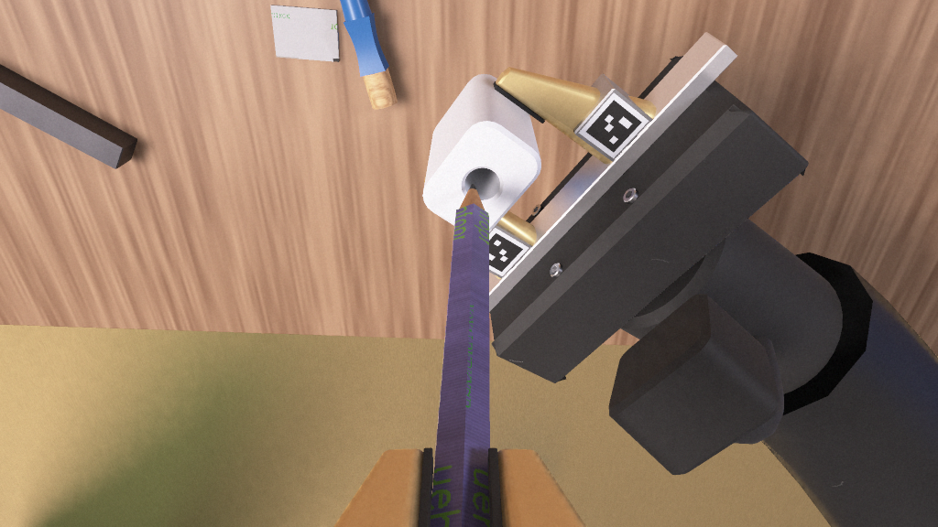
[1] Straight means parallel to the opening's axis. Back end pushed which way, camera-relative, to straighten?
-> Toward the camera.
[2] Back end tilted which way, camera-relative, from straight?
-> Away from the camera.
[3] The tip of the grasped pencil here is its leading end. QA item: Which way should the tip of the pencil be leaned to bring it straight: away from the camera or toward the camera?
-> The tip should be leaned 3° away from the camera.
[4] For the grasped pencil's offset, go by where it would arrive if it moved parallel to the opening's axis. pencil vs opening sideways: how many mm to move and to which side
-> 2.5 mm, right
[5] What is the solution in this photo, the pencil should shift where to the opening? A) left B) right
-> B
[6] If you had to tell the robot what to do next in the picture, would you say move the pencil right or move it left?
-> I'd say move it right.
